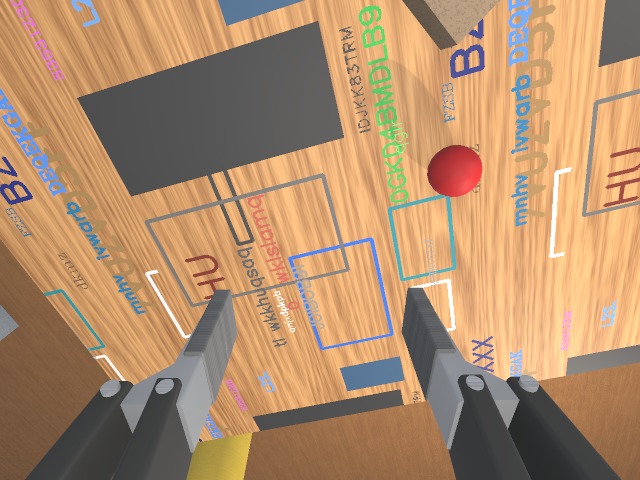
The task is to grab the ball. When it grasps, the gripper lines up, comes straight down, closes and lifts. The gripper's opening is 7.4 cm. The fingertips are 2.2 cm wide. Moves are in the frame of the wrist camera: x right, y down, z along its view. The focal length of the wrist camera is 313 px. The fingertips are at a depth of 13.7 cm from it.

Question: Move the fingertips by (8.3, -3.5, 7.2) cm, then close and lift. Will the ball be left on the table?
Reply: Yes

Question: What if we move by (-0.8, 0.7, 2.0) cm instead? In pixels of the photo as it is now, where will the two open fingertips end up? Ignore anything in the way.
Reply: (228, 317) and (376, 316)

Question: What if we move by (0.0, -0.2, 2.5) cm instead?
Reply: (247, 297) and (391, 296)

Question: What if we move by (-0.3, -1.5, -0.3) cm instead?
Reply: (224, 278) and (398, 276)

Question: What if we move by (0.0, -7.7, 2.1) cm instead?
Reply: (246, 148) and (393, 147)

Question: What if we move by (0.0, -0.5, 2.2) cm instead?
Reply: (246, 291) and (392, 289)

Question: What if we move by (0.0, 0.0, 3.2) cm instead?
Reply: (250, 298) and (388, 297)

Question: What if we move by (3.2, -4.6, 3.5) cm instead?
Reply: (310, 214) and (445, 212)

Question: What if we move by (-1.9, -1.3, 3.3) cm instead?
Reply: (216, 274) and (353, 273)
